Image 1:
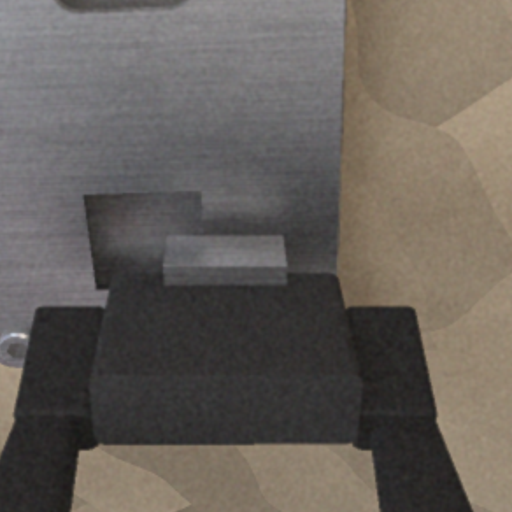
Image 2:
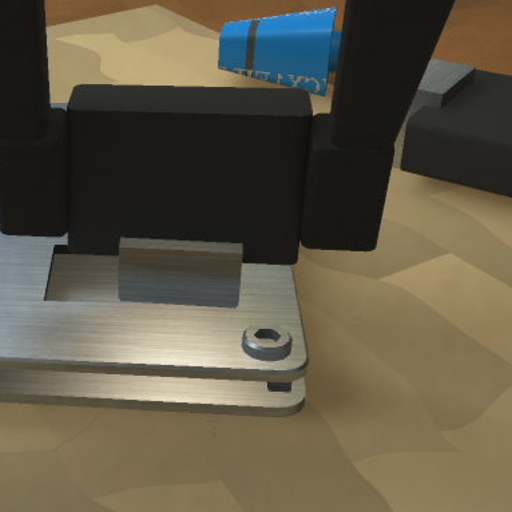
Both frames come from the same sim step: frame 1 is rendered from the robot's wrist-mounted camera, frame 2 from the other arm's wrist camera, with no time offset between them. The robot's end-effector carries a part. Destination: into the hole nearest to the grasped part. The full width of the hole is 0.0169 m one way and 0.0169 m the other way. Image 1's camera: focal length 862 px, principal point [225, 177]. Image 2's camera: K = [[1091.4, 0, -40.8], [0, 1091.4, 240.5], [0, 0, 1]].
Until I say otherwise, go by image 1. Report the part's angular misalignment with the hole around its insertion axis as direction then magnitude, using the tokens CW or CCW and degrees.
CW 2.2

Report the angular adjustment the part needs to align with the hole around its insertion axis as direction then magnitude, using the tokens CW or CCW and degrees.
CCW 2.2

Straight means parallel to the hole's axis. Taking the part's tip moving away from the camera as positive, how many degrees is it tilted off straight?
2.5°

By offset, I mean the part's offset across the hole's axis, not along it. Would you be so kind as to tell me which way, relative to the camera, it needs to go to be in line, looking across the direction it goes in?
Toward the camera

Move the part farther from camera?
No

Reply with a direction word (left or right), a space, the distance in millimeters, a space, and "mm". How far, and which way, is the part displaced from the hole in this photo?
right 11.8 mm

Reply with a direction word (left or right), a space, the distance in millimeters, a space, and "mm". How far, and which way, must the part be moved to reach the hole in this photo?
left 11.8 mm
